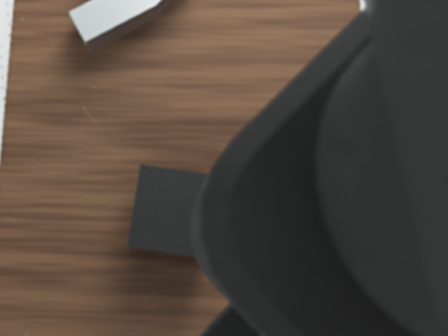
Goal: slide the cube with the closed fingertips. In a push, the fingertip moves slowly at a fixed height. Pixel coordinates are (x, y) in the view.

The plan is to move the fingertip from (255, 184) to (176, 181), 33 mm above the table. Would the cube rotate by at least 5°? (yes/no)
yes
